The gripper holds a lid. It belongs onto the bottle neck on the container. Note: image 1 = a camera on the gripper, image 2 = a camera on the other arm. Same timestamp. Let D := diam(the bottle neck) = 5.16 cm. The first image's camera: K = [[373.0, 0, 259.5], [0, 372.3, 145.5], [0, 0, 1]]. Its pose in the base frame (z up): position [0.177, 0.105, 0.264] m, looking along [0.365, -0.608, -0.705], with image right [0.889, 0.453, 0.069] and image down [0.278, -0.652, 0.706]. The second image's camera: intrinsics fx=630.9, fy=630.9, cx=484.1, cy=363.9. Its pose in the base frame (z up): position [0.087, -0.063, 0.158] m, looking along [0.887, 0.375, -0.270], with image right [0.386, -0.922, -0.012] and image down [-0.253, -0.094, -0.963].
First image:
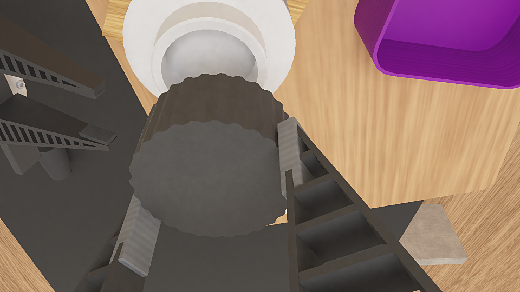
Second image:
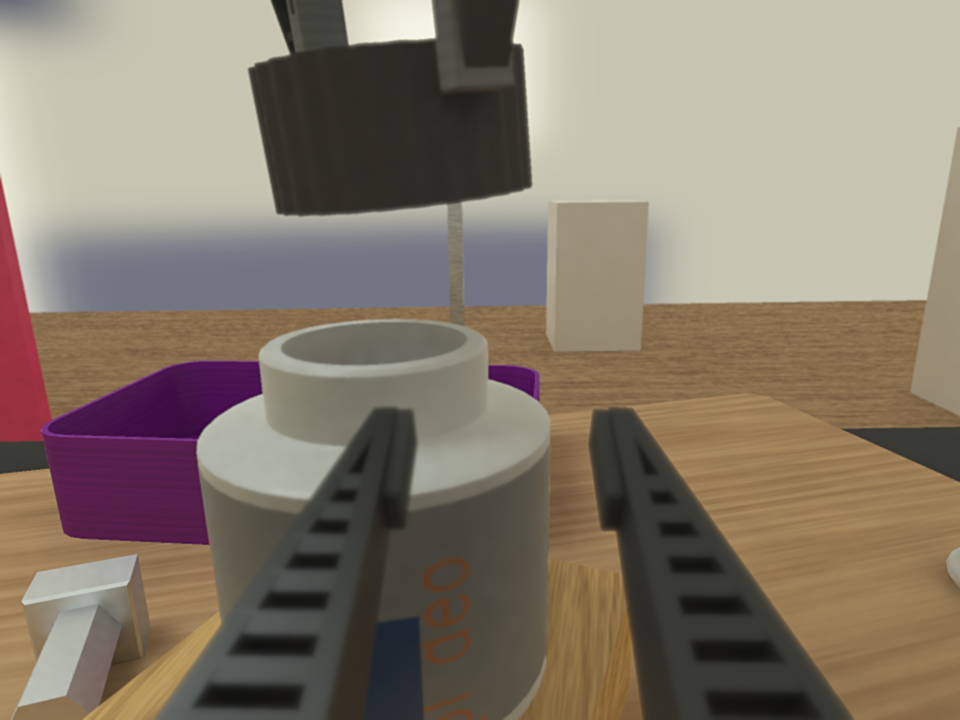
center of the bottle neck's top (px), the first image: (210, 73)
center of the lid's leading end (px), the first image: (220, 136)
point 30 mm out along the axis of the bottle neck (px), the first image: (208, 118)
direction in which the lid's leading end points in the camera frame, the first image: [0.00, -0.65, 0.76]
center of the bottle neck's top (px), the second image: (376, 340)
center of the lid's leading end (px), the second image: (406, 197)
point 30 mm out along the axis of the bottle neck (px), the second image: (368, 206)
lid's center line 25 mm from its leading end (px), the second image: (390, 75)
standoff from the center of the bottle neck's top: 3.18 cm
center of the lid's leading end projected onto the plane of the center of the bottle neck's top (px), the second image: (412, 335)
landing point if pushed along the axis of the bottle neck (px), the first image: (221, 88)

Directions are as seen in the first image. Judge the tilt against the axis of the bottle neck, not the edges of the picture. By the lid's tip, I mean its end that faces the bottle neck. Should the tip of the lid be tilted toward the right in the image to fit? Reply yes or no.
no

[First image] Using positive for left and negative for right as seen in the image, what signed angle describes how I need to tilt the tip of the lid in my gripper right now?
4°

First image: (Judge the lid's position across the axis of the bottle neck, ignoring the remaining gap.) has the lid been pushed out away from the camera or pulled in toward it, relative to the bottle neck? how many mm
pushed out away from the camera, 7.7 mm

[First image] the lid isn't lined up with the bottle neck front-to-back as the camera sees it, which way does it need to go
forward, toward the camera

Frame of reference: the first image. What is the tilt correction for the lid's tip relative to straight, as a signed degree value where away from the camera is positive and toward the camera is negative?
-4°

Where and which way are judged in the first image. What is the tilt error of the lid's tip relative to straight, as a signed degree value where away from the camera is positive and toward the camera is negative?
+4°

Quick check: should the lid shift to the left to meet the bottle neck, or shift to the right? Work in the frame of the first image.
It should shift to the left.

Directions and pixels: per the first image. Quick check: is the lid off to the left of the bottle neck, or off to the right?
It's off to the right.

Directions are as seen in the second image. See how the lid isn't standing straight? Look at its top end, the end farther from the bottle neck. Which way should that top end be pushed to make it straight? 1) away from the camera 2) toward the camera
1

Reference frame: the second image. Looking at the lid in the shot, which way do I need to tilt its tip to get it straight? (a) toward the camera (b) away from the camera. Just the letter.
a
